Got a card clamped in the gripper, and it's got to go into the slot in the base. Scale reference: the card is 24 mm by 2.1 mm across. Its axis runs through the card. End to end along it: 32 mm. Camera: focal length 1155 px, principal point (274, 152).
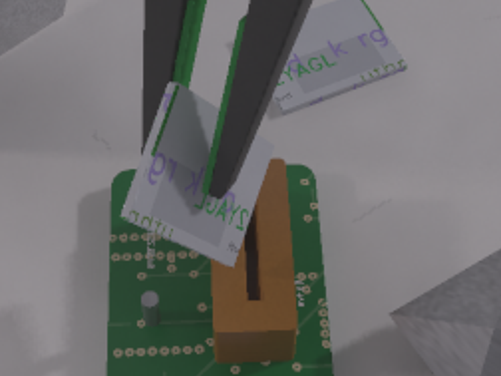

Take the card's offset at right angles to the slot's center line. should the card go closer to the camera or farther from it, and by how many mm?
closer to the camera, 2.9 mm
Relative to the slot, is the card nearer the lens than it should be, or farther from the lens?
Farther
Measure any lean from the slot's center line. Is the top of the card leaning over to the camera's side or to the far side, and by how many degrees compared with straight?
To the camera's side, 12 degrees.
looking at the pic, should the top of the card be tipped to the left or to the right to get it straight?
right
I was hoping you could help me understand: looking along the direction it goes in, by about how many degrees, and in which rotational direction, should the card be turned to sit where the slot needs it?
28° counterclockwise
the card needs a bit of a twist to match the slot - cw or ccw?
ccw
